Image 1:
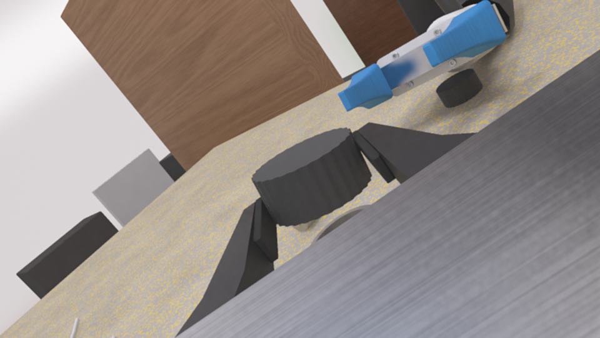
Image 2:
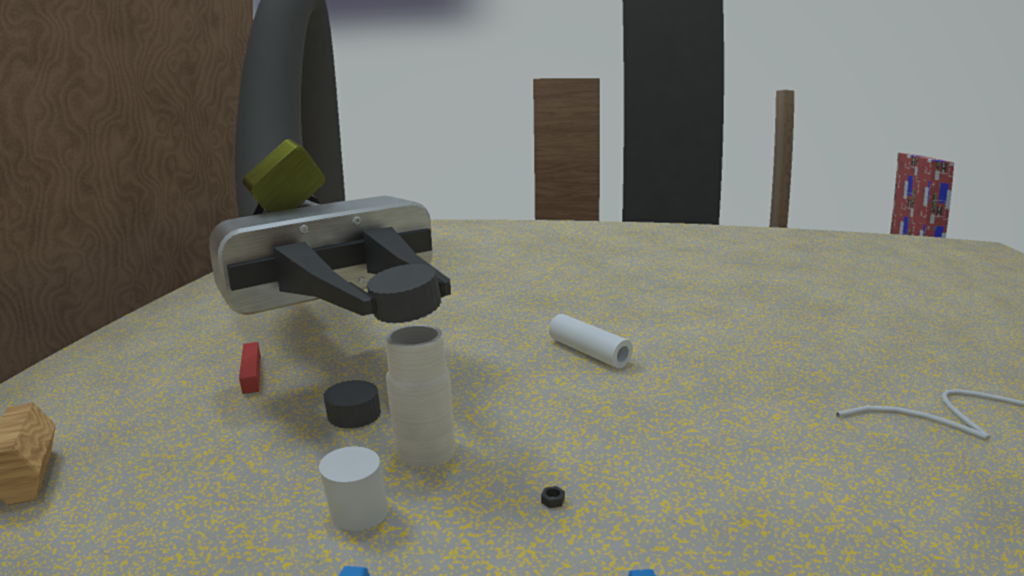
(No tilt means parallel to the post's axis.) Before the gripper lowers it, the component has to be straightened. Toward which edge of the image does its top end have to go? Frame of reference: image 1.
Left
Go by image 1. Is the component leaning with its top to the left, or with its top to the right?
Top to the right
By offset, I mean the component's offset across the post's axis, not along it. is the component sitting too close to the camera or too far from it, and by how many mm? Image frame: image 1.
too close to the camera, 1.3 mm
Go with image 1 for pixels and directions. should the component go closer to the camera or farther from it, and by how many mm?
farther from the camera, 1.3 mm
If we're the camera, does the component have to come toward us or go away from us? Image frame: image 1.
away from us
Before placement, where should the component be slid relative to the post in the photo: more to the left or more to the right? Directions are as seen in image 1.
It should be slid more to the left.
